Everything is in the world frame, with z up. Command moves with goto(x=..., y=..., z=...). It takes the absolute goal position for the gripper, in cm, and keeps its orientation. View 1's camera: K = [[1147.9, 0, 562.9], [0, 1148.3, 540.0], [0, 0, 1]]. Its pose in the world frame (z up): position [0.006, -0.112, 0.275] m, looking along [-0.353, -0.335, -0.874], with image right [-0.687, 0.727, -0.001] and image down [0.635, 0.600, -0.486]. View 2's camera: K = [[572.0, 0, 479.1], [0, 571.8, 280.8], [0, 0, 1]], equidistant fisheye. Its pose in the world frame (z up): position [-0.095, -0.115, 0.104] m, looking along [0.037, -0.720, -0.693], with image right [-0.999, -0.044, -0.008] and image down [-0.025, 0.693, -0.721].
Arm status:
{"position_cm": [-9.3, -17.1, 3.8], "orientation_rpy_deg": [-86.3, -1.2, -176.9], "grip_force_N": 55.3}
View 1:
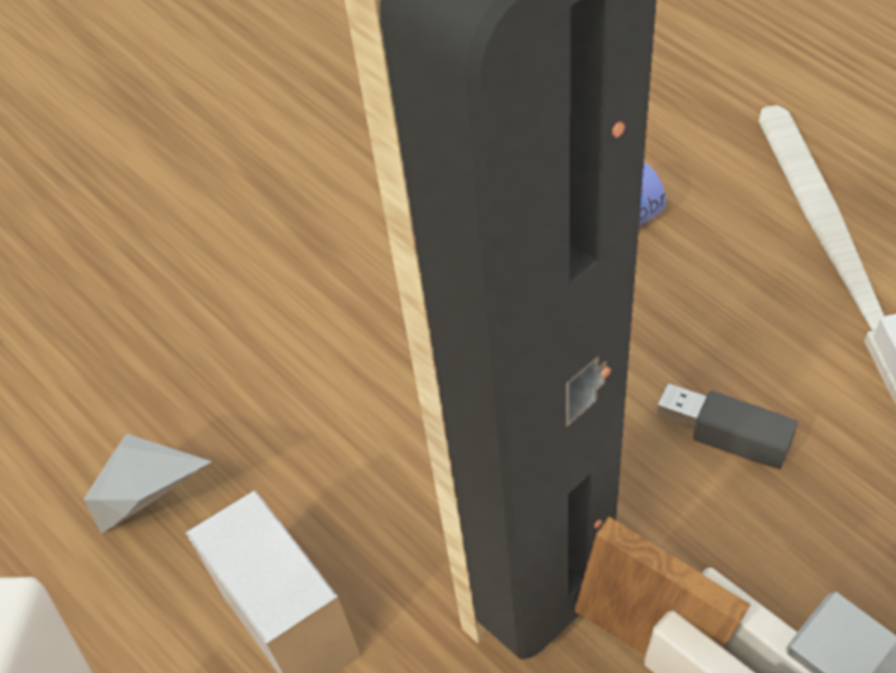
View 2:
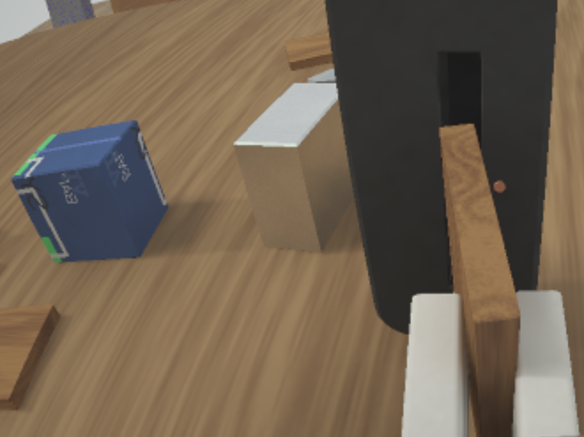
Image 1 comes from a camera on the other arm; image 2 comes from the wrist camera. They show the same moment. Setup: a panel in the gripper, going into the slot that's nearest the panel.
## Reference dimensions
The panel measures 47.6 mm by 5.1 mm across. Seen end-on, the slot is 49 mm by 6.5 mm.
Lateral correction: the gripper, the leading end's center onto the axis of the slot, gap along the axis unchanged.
goto(x=-9.3, y=-17.1, z=4.6)
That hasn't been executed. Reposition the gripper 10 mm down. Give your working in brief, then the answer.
Now at [-9.3, -17.1, 3.8]
Move by [0.0, 0.0, -1.0]
x: -9.3 + 0.0 = -9.3
y: -17.1 + 0.0 = -17.1
z: 3.8 - 1.0 = 2.8
=> goto(x=-9.3, y=-17.1, z=2.8)
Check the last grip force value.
55.3 N
